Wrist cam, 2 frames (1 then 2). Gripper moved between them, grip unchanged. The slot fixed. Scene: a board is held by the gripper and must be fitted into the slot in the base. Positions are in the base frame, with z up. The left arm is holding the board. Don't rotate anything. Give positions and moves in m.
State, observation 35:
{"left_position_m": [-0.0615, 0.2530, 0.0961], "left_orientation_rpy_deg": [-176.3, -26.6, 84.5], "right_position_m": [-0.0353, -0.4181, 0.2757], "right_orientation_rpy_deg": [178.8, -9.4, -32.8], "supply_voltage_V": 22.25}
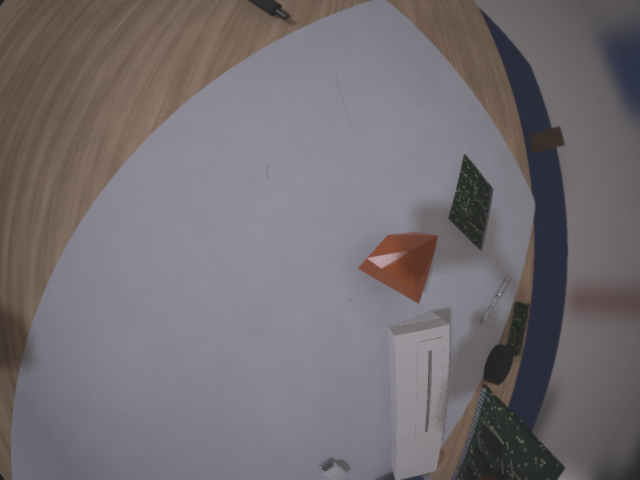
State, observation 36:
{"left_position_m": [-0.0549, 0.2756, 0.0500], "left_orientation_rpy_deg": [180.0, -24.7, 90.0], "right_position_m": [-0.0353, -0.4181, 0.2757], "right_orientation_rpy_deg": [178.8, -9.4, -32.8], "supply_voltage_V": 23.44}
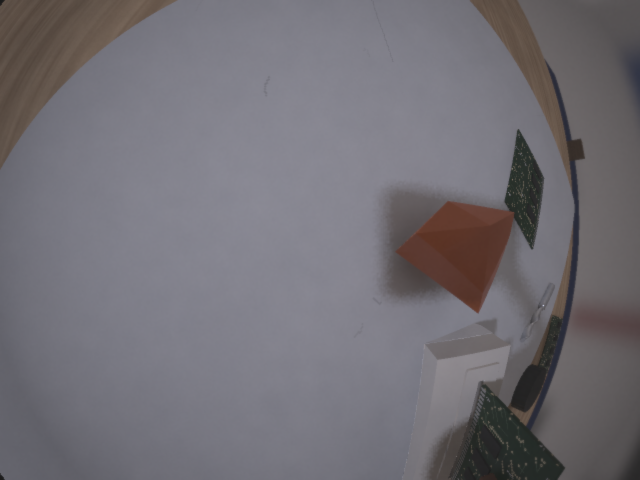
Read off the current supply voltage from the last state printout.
23.44 V
